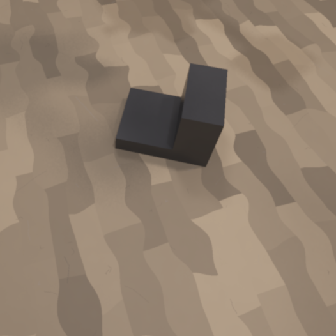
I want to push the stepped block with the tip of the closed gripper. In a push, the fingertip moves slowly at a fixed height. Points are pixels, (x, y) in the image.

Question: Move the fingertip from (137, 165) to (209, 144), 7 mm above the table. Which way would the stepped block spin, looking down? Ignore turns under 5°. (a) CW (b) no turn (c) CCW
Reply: c
